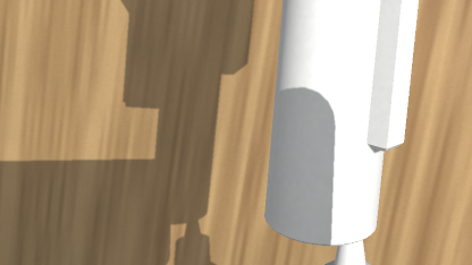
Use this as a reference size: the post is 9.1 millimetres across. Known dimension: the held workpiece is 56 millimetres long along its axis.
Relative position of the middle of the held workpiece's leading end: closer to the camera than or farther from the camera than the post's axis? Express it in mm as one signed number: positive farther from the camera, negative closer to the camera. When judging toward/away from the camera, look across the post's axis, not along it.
0
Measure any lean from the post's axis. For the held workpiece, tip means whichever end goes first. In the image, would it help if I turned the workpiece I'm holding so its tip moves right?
Yes
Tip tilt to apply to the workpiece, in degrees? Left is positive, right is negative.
-3.3°
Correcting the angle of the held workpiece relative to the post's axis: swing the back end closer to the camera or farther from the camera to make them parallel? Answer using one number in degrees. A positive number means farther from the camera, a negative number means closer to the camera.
-2.4
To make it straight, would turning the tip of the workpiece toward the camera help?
No
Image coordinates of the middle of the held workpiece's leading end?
[320, 220]
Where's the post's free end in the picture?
[351, 233]
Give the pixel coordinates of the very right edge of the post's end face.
[362, 234]
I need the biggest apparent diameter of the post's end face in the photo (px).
22 px
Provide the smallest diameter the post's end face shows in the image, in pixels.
11 px
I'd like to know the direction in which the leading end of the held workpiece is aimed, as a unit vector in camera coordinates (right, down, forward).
[-0.09, 0.99, 0.07]
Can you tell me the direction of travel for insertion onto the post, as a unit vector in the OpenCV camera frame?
[-0.03, 0.99, 0.11]
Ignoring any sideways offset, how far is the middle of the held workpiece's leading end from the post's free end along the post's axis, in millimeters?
2 mm
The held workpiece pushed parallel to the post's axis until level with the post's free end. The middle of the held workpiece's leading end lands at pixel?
[319, 231]
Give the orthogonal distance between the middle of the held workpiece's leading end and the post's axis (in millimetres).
4 mm
